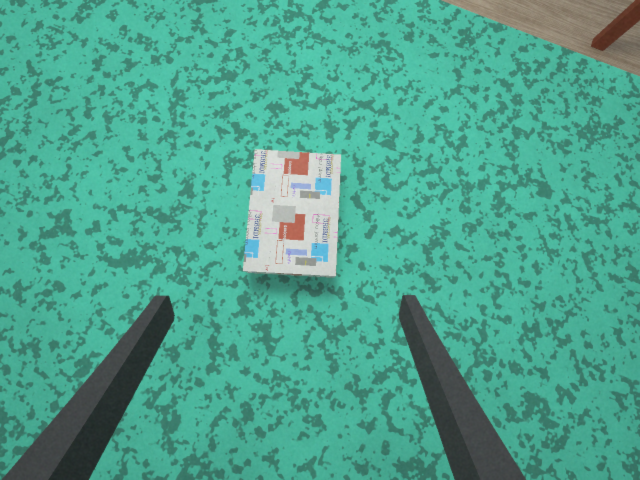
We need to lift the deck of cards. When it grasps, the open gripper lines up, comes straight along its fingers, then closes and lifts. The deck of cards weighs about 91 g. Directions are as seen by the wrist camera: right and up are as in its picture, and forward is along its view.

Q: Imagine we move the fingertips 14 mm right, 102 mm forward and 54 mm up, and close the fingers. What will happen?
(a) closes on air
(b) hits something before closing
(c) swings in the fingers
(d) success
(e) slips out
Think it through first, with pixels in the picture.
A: Open fingertips: [255, 206] and [384, 207]
Their height above the table: 10 mm
Way in: a finger hits the deck of cards at [247, 221].
Answer: b
